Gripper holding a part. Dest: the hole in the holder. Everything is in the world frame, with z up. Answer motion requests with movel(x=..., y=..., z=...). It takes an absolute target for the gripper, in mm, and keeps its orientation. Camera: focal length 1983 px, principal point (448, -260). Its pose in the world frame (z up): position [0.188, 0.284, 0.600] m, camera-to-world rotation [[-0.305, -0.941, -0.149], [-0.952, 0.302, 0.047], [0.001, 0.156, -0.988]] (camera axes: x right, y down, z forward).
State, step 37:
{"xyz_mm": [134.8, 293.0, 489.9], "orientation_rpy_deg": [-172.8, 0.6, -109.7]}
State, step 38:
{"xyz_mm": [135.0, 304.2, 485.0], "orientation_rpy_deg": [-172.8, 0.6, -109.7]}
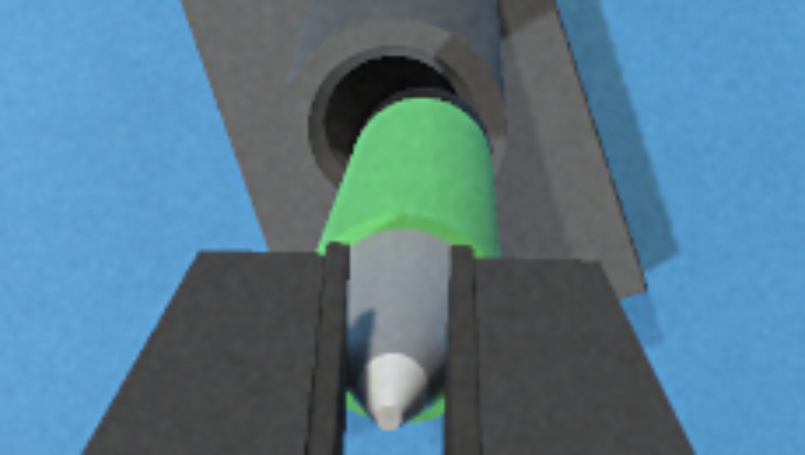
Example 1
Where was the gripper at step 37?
[134.8, 293.0, 489.9]
